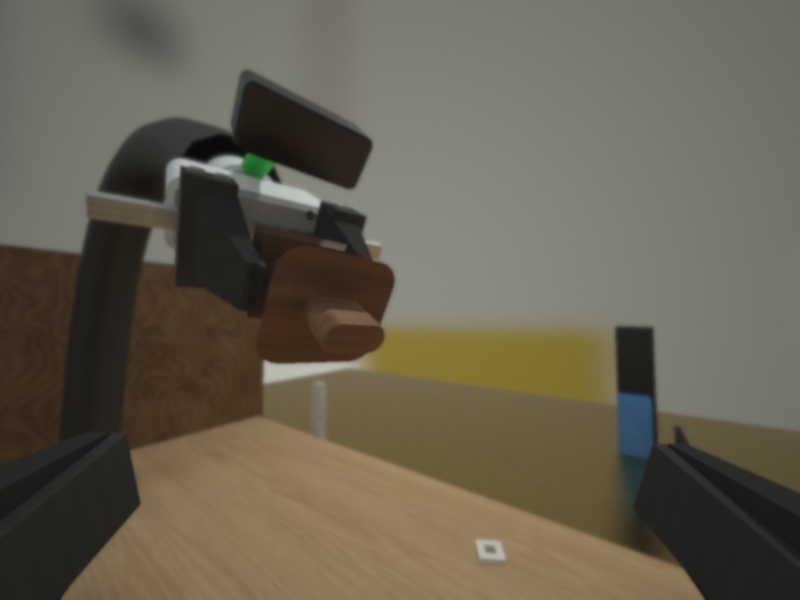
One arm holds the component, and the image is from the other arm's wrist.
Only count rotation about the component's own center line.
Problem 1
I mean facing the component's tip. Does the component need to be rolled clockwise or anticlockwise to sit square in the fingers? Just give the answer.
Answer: Anticlockwise

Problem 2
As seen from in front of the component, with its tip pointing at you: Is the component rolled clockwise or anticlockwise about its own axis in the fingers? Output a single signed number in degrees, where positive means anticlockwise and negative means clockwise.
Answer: -4

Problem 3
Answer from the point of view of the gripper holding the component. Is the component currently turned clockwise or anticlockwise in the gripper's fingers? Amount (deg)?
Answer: 4 degrees anticlockwise

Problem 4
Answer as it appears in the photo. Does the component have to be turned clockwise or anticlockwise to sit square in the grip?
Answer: Anticlockwise
